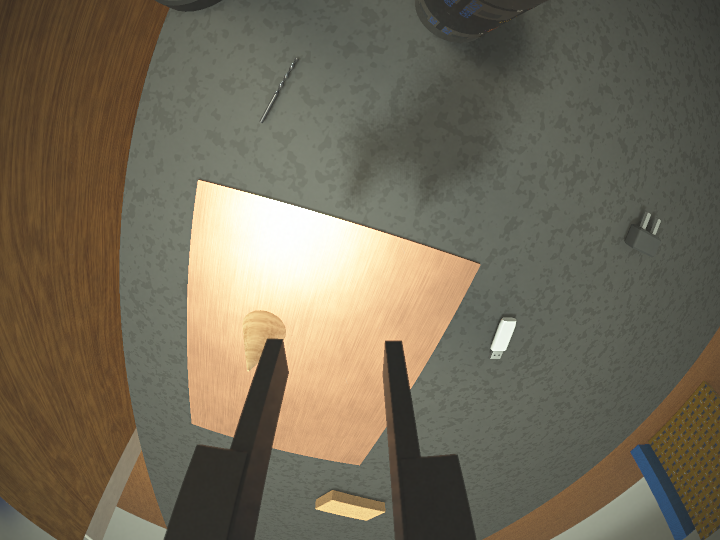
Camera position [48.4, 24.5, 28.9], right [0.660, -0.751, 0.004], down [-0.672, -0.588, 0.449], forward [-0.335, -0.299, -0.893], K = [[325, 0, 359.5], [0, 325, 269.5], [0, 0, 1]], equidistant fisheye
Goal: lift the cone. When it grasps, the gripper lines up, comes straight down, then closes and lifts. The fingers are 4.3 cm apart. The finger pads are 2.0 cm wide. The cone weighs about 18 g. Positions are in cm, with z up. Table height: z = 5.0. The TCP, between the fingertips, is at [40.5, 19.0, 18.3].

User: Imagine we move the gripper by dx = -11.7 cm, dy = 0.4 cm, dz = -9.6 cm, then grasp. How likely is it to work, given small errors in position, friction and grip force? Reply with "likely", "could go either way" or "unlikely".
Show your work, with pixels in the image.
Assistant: Open fingertips: [230, 351] and [276, 353]
Their height above the table: 3.6 cm
Way in: clear.
The fingers overlap it by 2.1 cm from their tips.
Width at the pads: 1.5 cm
Once gripped, the pads press on it about 20° from head-on.
Weight: about 18 g
Center of mass: [260, 338], 0.0 cm horizontally from the middle of where it's gripped
The pads can hold that.
Answer: likely

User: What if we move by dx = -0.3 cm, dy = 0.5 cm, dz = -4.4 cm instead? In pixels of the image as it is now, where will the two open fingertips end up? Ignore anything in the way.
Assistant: [290, 301] and [367, 302]

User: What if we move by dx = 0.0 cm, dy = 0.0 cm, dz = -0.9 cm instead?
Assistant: [289, 342] and [382, 344]

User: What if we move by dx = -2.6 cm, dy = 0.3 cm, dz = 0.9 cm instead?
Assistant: [248, 394] and [339, 399]

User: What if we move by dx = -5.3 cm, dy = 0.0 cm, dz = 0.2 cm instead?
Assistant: [233, 408] and [312, 414]
